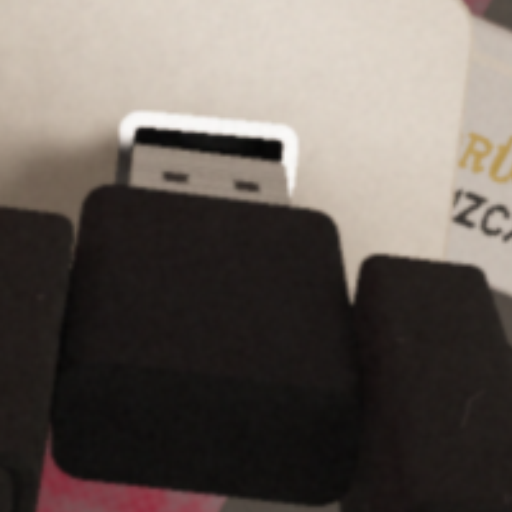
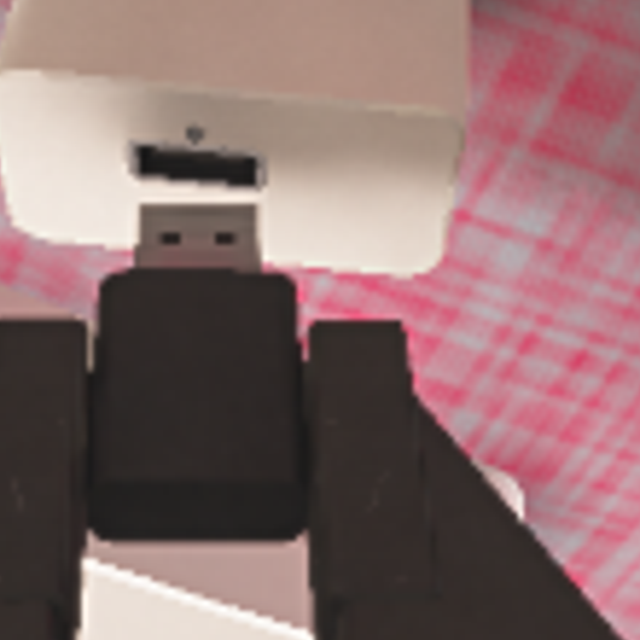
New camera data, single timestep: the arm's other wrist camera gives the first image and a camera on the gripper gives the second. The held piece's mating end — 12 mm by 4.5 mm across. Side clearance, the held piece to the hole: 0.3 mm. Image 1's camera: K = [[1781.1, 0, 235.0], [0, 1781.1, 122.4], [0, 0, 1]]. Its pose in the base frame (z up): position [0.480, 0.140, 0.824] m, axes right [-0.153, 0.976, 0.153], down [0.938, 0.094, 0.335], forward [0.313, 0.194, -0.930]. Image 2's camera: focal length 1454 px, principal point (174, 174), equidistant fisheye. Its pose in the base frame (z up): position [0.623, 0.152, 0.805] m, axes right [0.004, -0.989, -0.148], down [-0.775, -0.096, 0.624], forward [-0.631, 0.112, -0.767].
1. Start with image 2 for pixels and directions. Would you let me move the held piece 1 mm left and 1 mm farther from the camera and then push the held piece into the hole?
Not yet. Swing the held piece's back end 6° left and 16° farther from the camera, pivoting on its tip. Then make that move, and push it straight in.
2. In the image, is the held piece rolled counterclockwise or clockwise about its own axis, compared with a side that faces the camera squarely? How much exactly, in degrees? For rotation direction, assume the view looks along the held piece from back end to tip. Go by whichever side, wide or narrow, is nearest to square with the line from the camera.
0°
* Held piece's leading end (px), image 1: (207, 179)
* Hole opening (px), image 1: (206, 162)
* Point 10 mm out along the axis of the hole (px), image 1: (228, 181)
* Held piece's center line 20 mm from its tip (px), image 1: (207, 295)
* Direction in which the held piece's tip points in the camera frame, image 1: [-0.01, -0.36, 0.93]
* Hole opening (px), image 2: (196, 166)
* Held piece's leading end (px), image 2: (197, 220)
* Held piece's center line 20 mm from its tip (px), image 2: (197, 359)
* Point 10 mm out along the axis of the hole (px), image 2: (182, 244)
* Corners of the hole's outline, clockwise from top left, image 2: (134, 144), (257, 156), (256, 187), (137, 175)
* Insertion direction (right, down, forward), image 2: [0.15, -0.78, 0.61]
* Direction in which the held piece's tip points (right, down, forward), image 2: [0.01, -0.60, 0.80]
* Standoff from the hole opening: 7 mm
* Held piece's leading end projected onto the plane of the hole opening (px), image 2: (207, 164)
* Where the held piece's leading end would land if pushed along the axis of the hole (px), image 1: (192, 166)
